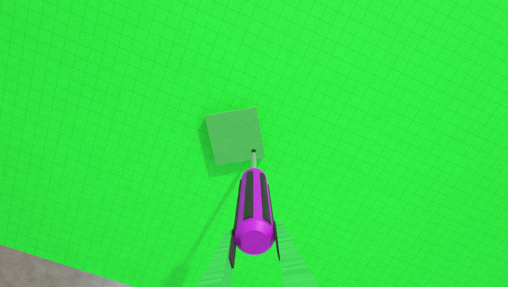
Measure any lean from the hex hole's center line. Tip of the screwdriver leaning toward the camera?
No
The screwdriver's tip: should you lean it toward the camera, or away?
toward
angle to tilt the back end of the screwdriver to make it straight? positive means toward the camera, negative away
-2°
